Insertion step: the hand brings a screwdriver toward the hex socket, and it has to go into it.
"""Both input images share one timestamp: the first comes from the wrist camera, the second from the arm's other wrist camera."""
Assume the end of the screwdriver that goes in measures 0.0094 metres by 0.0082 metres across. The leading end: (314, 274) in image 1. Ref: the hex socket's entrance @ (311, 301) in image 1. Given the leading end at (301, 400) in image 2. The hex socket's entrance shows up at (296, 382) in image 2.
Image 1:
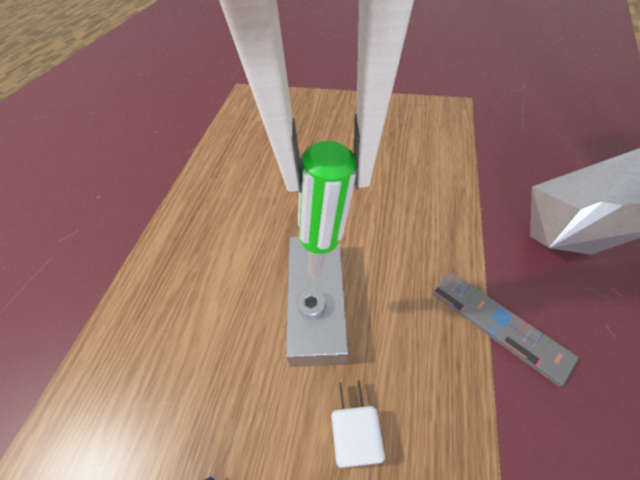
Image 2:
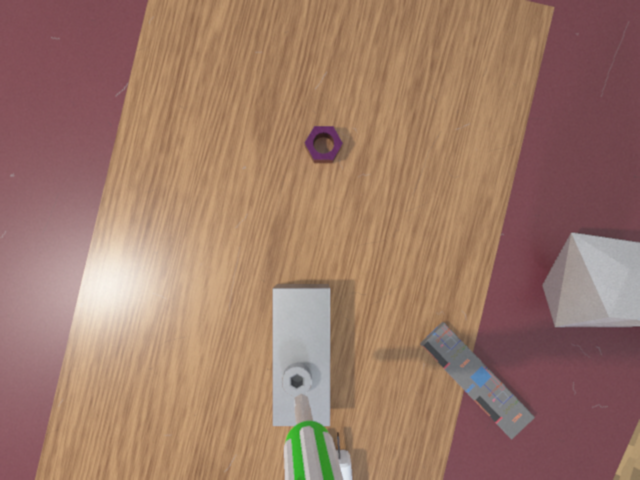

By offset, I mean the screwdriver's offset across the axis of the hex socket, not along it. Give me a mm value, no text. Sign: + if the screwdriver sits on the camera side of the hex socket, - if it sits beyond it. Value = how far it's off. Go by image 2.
3.4
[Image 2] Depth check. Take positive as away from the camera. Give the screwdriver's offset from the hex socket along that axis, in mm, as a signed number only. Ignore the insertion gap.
-3.4
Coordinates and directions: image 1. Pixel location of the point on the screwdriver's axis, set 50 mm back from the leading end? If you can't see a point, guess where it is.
(320, 228)
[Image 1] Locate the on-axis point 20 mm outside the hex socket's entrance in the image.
(308, 288)
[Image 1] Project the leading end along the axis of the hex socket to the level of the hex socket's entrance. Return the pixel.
(317, 297)
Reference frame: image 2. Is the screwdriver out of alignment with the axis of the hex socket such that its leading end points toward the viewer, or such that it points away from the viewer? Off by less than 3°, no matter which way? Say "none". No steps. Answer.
none
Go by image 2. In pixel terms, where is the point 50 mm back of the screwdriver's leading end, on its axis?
(309, 453)
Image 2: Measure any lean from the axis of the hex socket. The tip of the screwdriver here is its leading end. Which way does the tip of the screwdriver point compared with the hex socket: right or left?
Left
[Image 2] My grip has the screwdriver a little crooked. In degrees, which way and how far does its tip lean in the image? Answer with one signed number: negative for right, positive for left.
8°
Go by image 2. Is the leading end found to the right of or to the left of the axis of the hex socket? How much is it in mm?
right, 4.6 mm
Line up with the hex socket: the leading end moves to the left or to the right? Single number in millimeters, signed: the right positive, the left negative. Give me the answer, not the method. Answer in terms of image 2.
-4.6
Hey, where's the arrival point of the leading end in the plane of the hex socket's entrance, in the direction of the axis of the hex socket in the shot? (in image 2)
(303, 378)
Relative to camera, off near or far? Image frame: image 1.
Far
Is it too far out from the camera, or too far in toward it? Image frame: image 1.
Too far out from the camera, 2.0 mm.
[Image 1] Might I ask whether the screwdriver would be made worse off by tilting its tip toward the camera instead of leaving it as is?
No
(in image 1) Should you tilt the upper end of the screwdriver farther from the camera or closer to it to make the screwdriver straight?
farther
